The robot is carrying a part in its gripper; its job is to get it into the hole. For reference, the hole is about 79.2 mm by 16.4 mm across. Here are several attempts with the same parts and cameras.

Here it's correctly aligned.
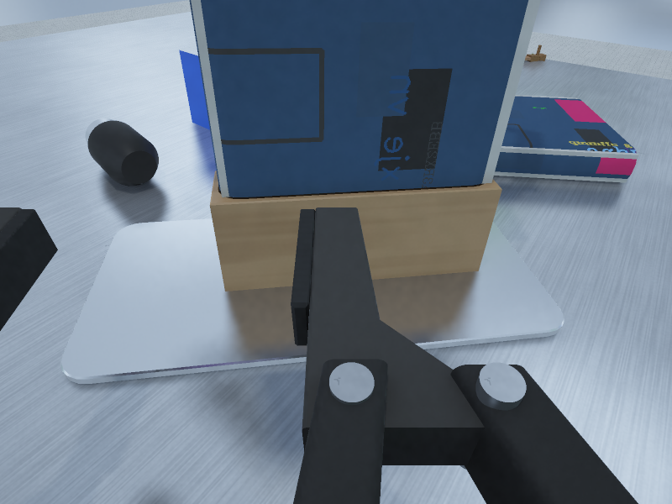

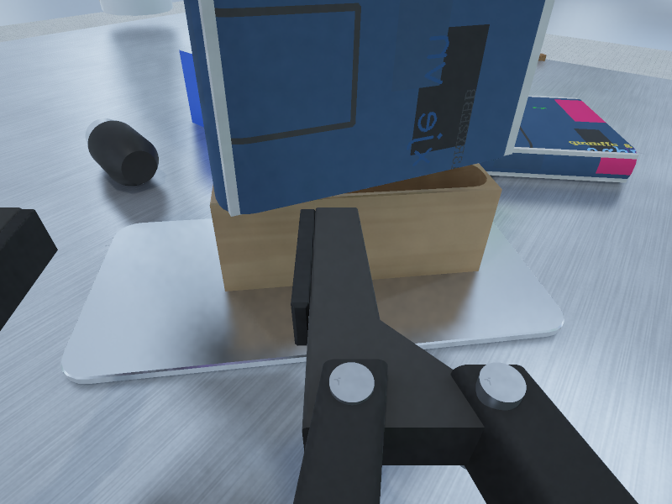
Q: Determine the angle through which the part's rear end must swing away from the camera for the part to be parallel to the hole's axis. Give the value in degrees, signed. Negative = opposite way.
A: -1
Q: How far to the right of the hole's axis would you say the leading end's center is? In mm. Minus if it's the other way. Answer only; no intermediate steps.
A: 4.8
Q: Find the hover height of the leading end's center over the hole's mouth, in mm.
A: 11.5

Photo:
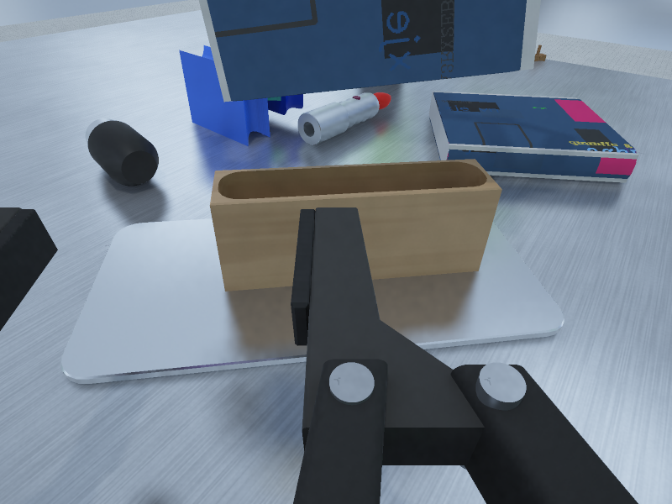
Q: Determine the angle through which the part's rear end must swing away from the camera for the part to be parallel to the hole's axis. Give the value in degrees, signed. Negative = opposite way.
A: -5
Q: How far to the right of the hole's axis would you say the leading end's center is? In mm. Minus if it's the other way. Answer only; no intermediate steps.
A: 2.1
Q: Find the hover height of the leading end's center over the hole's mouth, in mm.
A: 26.9

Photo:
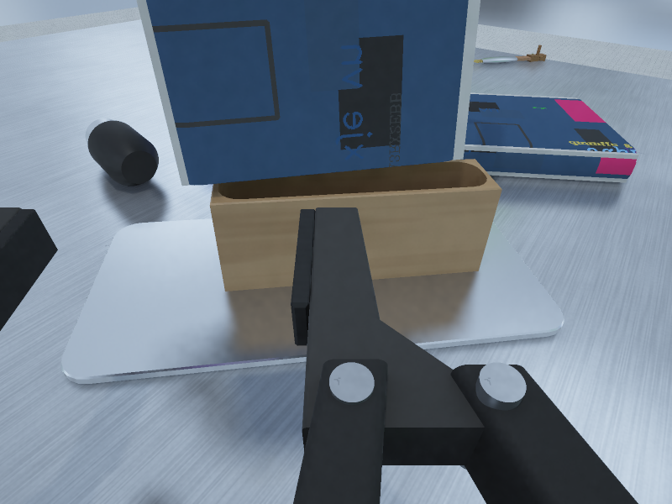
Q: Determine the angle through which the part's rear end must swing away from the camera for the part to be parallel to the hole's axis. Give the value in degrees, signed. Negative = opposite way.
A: -6
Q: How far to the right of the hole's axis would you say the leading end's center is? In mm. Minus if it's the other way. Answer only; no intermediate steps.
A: -9.9
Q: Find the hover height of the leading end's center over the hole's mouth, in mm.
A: 4.9

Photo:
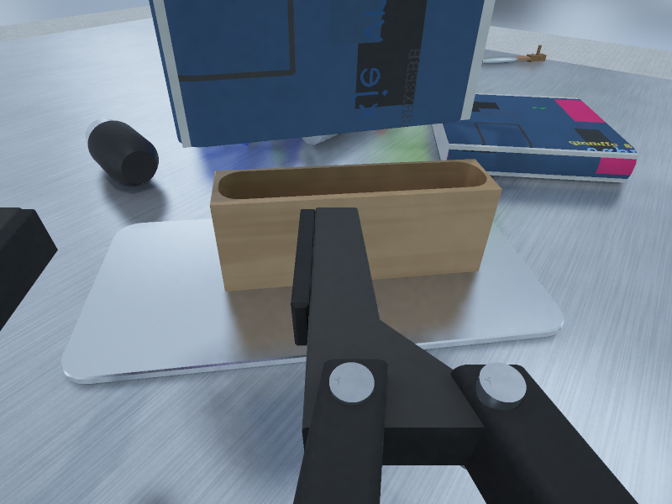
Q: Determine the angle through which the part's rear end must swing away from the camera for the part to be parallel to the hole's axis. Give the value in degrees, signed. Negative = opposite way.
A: 0
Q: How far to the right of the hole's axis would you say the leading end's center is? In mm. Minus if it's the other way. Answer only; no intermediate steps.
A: -8.1
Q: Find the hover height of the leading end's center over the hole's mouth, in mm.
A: 16.8

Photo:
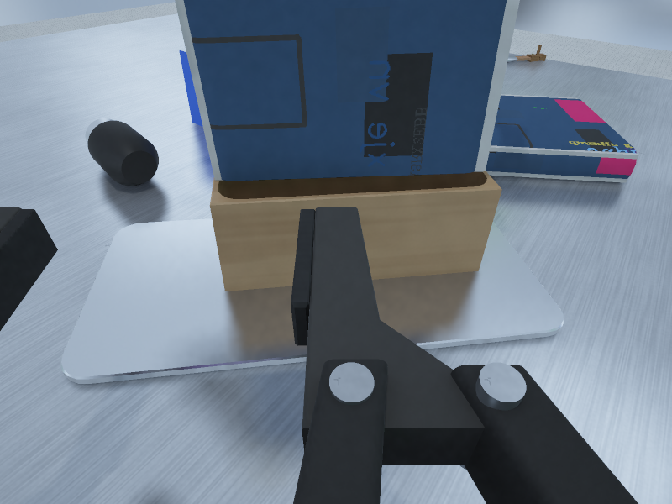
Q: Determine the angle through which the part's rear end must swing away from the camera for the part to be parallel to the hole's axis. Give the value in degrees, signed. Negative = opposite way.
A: 1
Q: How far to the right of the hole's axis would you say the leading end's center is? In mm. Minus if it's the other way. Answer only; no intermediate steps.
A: -2.8
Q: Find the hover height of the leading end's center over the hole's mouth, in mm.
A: 2.4

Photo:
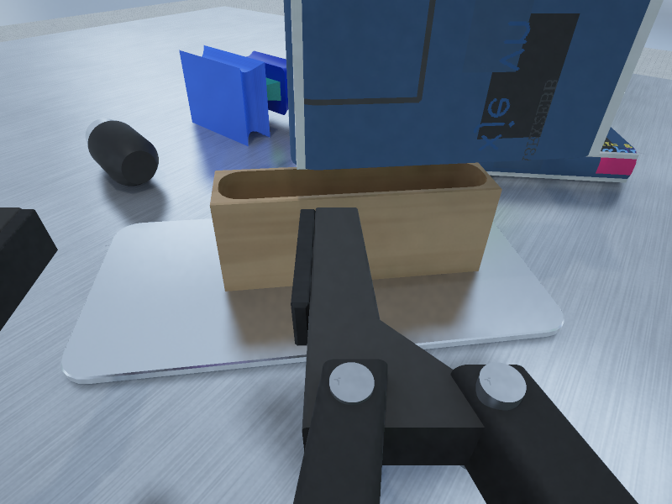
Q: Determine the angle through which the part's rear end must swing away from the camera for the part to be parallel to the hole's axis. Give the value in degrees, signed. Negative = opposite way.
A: 0
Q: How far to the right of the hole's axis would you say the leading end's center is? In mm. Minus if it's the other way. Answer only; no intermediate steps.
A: 22.8
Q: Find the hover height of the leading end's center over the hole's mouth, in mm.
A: 14.0

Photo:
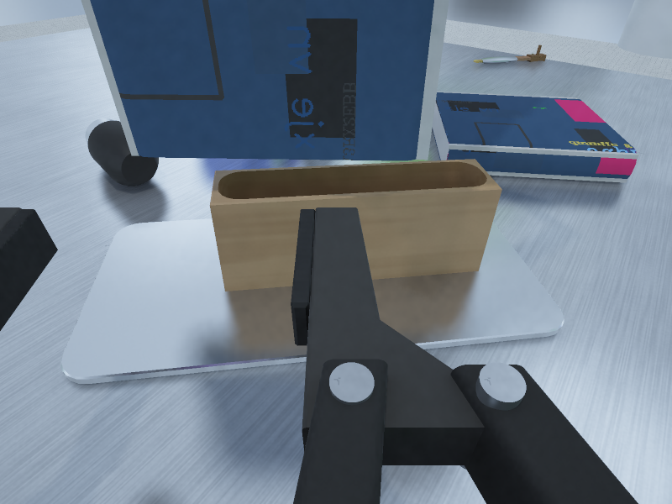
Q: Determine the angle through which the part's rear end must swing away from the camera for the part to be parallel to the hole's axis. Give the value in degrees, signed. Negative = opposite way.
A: 1
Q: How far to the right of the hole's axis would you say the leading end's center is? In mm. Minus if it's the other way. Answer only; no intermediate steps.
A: -21.6
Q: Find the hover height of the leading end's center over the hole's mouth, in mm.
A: 11.2
